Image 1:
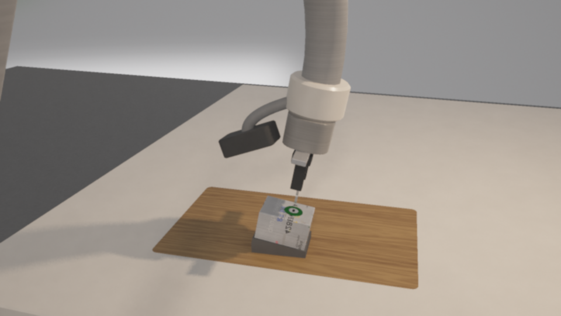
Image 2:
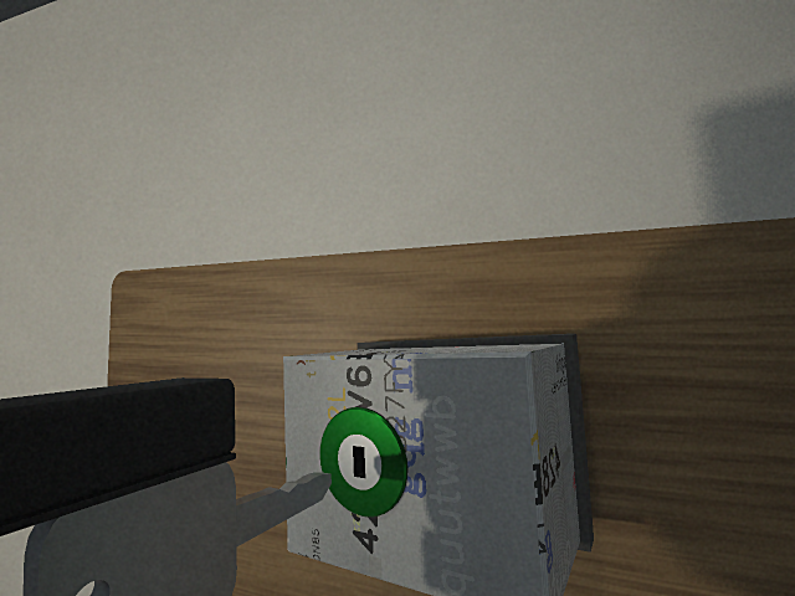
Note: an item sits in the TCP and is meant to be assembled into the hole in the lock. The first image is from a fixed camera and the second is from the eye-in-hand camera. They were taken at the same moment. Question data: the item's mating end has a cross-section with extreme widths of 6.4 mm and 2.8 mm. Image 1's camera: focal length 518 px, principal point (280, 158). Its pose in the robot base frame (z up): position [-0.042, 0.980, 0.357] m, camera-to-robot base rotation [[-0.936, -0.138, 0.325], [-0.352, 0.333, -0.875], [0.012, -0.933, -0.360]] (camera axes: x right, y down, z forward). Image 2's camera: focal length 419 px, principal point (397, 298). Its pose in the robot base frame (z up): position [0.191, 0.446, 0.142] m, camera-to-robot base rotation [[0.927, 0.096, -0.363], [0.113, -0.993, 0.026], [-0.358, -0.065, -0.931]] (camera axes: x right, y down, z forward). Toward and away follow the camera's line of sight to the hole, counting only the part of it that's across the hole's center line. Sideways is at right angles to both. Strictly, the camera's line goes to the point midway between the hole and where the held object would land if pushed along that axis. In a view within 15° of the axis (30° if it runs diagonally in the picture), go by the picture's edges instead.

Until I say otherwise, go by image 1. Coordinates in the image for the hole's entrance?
(293, 210)

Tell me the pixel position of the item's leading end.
(295, 202)

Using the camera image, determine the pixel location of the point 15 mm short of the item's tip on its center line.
(297, 192)

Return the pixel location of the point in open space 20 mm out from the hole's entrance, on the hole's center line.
(296, 197)

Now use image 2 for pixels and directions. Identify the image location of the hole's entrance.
(359, 461)

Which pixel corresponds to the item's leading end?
(326, 477)

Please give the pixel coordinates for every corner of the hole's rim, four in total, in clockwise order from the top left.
(352, 445), (364, 446), (365, 478), (353, 476)

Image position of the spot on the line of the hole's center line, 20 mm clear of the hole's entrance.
(297, 491)

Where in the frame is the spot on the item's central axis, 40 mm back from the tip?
(117, 579)

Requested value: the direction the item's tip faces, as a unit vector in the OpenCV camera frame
[0.51, 0.05, 0.86]

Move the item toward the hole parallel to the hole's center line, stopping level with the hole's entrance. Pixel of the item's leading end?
(359, 461)

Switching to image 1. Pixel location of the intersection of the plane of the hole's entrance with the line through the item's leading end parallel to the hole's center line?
(293, 210)

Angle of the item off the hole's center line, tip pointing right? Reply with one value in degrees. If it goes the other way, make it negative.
+0.3
